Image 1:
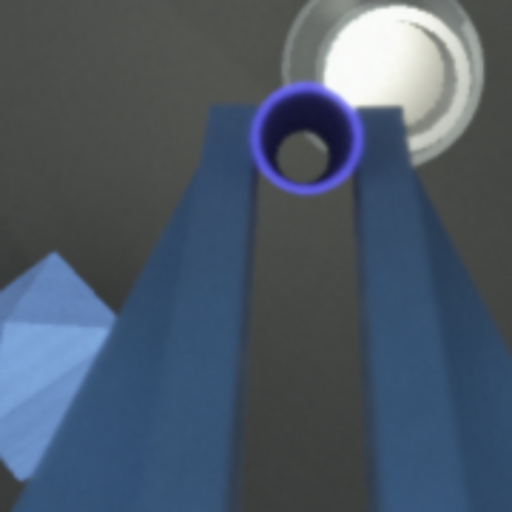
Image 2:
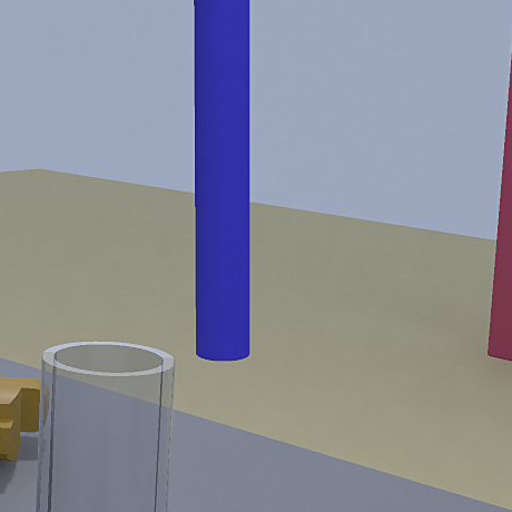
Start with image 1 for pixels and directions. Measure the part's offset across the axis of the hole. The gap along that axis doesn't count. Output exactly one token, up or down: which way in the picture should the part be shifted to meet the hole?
up
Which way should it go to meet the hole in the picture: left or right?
Right
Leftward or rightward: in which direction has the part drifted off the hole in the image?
Leftward
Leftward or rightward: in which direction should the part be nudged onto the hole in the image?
Rightward
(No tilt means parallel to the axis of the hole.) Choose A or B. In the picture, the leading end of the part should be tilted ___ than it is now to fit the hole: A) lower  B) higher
B
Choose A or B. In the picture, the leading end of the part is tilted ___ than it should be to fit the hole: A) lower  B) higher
A
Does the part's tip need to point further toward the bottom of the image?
No
